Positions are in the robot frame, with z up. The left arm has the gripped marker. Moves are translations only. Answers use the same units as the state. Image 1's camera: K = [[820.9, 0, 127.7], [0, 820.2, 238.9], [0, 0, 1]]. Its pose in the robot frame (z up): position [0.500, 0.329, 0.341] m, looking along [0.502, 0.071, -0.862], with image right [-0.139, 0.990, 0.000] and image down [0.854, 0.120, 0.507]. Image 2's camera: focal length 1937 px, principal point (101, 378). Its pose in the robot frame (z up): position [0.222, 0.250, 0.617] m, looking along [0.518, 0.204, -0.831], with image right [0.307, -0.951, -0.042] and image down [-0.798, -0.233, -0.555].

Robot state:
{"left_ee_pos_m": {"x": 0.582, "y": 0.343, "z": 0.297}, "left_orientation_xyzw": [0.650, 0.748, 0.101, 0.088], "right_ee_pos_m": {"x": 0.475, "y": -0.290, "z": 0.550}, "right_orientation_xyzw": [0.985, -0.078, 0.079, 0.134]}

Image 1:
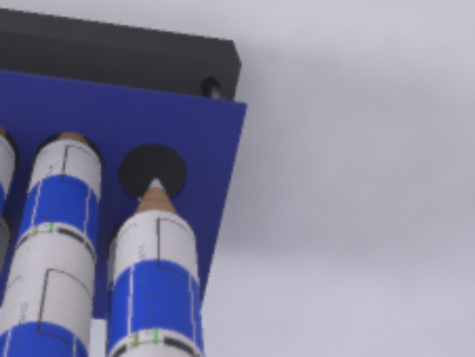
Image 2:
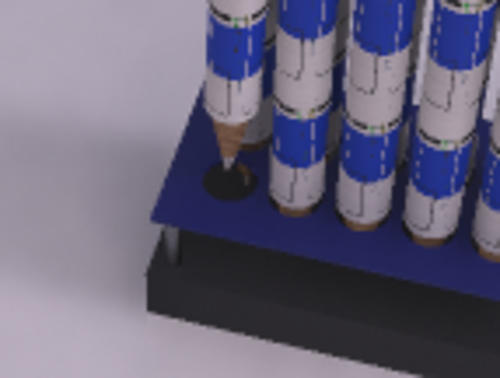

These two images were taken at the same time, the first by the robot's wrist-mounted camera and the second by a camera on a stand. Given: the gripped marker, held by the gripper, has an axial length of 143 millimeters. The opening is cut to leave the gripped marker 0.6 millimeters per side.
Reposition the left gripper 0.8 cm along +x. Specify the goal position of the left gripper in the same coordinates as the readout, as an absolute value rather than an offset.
{"x": 0.590, "y": 0.343, "z": 0.297}
